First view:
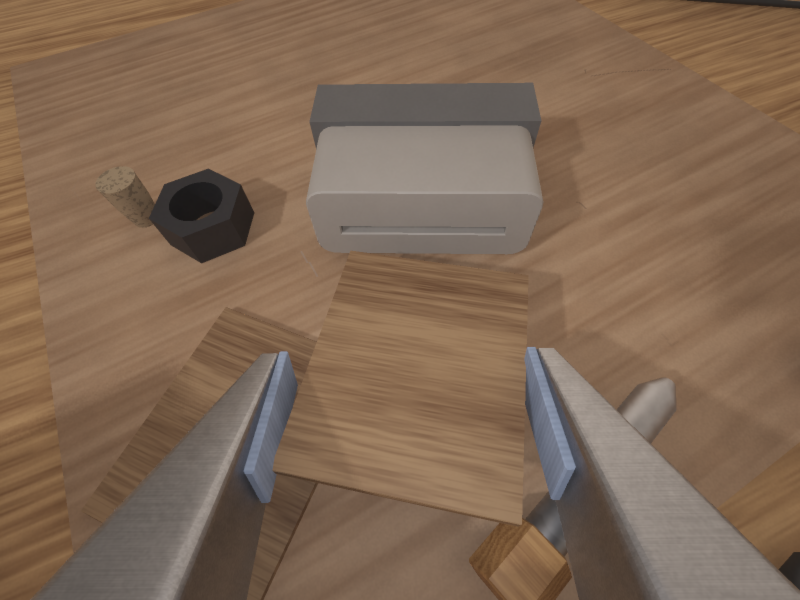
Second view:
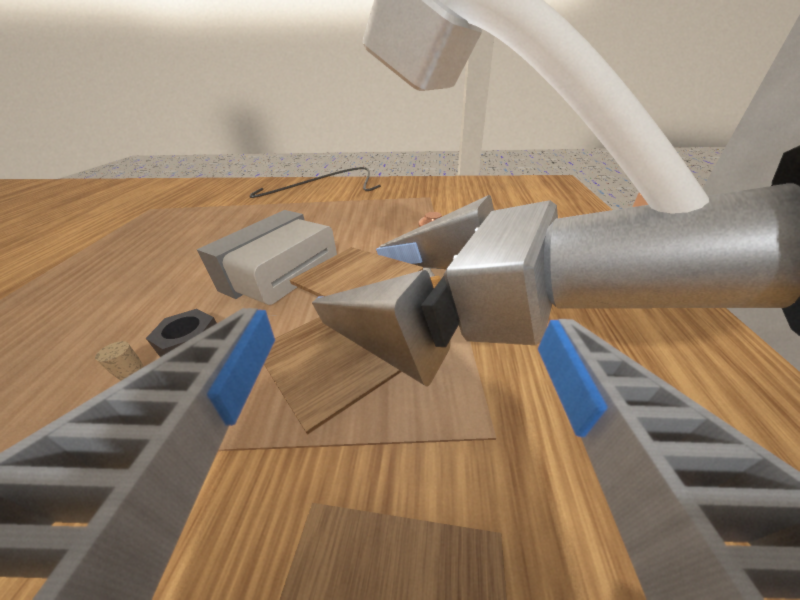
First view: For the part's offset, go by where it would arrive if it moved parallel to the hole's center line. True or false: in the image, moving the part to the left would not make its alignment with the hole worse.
True

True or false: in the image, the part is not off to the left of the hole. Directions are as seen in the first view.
True

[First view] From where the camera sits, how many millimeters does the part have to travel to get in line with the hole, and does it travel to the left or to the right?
5 mm, to the left

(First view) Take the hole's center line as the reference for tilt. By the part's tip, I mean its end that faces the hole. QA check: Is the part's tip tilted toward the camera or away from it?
The tip is tilted 6° away from the camera.

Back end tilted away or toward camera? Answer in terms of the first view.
toward

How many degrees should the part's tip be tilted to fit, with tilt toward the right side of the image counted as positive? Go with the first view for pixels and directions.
-9°

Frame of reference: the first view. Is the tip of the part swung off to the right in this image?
Yes.

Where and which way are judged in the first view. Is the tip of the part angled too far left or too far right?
Too far right

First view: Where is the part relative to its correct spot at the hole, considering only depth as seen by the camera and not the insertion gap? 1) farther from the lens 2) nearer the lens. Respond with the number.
2
